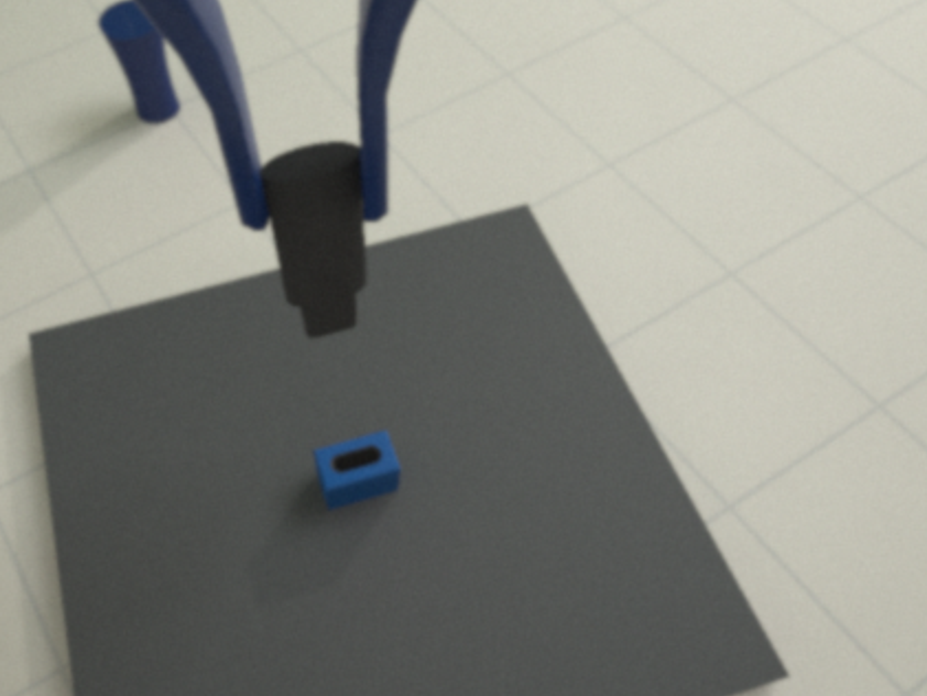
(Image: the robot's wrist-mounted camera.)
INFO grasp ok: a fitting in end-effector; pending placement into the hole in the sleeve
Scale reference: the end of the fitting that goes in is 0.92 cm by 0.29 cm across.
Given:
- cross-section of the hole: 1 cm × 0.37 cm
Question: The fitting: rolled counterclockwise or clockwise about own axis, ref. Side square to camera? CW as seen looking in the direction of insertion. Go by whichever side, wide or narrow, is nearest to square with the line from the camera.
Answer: counterclockwise
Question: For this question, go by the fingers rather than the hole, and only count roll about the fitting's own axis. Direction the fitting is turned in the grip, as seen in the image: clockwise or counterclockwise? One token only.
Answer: counterclockwise
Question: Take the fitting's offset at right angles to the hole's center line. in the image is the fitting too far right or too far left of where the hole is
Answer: too far left
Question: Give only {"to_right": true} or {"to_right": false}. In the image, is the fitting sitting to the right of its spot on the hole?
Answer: {"to_right": false}
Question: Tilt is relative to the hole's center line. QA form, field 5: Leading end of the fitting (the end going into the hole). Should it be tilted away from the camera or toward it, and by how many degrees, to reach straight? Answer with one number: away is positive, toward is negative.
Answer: 3°
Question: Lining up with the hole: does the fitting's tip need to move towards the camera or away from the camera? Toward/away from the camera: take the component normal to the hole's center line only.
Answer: towards
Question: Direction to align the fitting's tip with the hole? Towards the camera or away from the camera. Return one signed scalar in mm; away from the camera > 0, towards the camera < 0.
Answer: -10.6
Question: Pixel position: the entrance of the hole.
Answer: (356, 459)
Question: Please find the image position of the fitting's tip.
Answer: (331, 327)
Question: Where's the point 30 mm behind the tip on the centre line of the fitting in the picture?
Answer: (312, 176)
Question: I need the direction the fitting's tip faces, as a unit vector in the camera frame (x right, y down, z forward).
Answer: [0.07, 0.45, 0.89]
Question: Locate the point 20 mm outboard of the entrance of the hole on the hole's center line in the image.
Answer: (354, 409)
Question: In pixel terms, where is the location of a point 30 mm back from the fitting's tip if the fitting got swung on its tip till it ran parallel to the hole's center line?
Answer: (319, 183)
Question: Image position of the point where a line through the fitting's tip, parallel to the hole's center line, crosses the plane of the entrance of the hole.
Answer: (338, 413)
